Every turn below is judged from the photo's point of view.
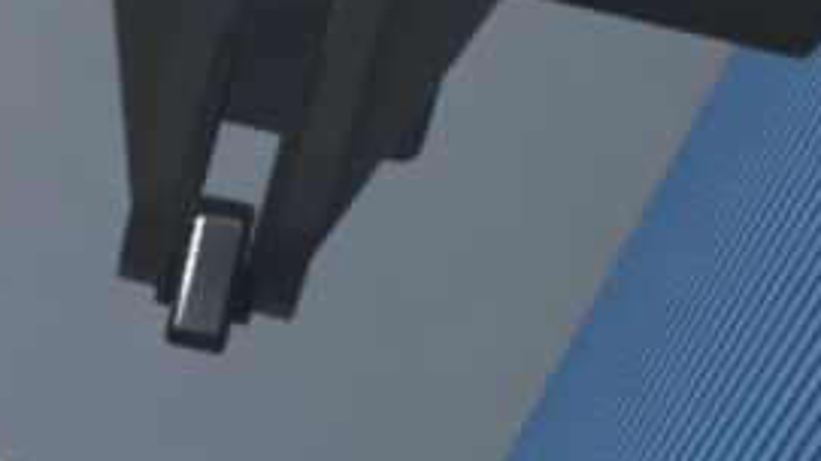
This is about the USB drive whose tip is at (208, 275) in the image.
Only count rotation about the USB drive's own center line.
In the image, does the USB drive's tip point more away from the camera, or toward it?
Toward
